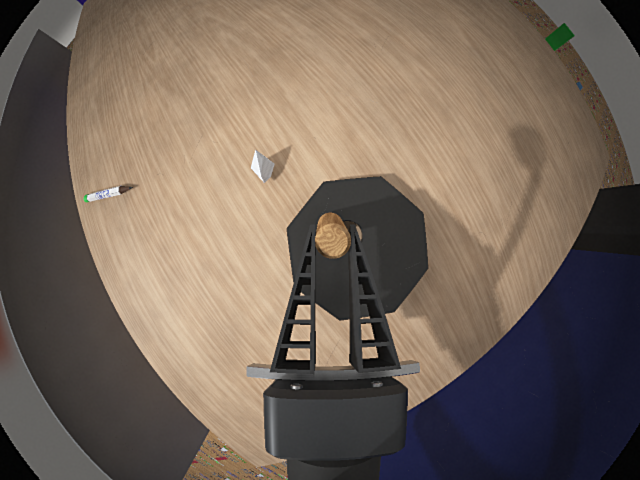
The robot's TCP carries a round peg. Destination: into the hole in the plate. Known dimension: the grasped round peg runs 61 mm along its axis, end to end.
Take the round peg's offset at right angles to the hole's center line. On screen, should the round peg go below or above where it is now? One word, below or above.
below
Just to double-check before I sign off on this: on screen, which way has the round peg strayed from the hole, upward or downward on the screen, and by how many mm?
Upward, 8.7 mm
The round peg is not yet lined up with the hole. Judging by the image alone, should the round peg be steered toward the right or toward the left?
Toward the right
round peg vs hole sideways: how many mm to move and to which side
14.2 mm, right
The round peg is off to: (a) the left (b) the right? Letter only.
a
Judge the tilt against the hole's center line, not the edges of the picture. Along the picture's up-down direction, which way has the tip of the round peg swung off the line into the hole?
Upward
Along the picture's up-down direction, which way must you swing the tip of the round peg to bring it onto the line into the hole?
Downward
